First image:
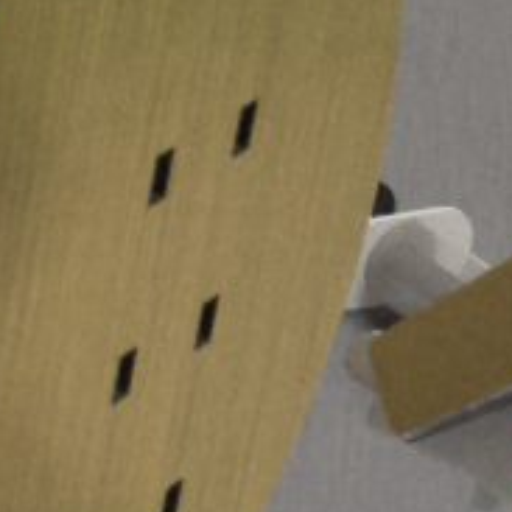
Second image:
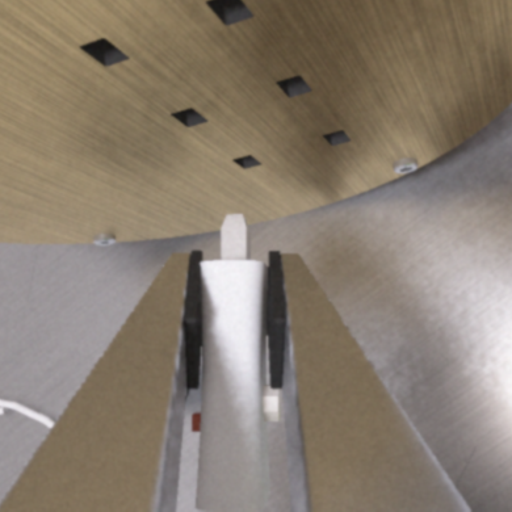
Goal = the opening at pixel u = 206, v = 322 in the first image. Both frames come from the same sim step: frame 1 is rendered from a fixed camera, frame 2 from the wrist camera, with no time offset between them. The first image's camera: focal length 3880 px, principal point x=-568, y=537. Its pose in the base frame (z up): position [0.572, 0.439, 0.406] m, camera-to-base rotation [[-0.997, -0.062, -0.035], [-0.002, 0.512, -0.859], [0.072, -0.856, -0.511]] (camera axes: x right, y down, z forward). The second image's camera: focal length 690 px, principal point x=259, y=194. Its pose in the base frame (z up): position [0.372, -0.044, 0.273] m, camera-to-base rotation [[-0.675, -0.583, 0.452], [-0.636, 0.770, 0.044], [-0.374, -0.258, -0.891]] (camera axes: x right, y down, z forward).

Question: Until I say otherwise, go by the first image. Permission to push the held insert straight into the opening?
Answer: Not yet. Tilt the held insert's tail end 7° up in the image and 6° farther from the camera, pivoting on its tip. Turn it 17° counterclockwise, as seen from its tail end. Shift the held insert 0.44 cm down in the image and 1.49 cm farther from the camera. Then guide it straight in.
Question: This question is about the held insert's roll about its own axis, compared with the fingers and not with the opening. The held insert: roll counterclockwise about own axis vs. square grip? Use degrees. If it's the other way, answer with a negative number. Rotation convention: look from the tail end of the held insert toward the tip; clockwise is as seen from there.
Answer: +7
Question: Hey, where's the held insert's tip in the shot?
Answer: x=353, y=346
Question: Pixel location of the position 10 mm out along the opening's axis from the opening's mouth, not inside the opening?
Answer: x=267, y=346
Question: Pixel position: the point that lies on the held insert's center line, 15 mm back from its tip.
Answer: x=441, y=395
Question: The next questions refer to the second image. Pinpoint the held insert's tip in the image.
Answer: x=236, y=216
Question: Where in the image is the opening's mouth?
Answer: x=294, y=86
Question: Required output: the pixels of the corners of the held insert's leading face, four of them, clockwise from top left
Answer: x=226, y=214, x=242, y=214, x=245, y=218, x=230, y=219
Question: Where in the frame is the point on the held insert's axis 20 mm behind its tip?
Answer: x=235, y=332
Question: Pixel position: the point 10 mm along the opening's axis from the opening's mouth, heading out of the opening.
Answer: x=301, y=132
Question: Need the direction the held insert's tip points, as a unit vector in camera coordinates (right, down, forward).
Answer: [0.00, -0.98, 0.21]
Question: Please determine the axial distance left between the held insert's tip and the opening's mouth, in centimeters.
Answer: 2.72
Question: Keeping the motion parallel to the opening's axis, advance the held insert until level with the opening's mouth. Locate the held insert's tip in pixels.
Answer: x=220, y=80
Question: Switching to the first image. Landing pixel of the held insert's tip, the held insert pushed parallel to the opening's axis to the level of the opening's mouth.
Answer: x=181, y=279
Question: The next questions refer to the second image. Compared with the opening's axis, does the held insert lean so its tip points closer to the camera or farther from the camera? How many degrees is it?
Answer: 6° closer
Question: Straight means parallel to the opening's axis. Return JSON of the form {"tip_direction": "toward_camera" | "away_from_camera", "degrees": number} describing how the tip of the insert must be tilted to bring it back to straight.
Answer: {"tip_direction": "away_from_camera", "degrees": 6}
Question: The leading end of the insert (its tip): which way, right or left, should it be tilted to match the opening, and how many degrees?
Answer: Left, 7°
